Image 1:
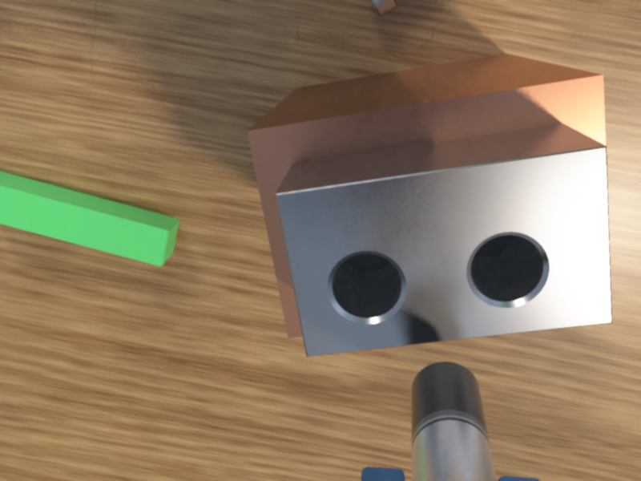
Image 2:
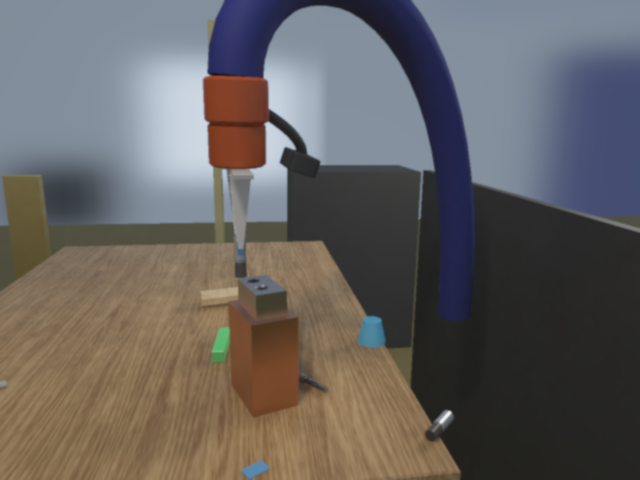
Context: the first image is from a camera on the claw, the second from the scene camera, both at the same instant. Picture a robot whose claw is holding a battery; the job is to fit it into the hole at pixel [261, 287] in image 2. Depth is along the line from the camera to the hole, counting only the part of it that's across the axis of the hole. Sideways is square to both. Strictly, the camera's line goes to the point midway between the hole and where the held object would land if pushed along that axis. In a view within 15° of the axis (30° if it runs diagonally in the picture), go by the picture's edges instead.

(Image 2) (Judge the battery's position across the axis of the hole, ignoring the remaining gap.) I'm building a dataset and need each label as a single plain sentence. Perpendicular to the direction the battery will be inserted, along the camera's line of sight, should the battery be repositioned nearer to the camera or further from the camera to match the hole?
It should be repositioned nearer to the camera.
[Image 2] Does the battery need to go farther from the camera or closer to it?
Closer to the camera, by 9 mm.
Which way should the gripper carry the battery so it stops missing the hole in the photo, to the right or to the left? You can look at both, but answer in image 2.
It should carry it to the right.
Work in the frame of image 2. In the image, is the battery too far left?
Yes
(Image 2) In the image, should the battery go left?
No
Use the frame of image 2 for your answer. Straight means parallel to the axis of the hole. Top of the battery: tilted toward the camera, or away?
Away
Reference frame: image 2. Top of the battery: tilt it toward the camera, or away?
Toward
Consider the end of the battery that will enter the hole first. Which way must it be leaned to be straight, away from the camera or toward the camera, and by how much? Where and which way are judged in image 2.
Away from the camera, 3°
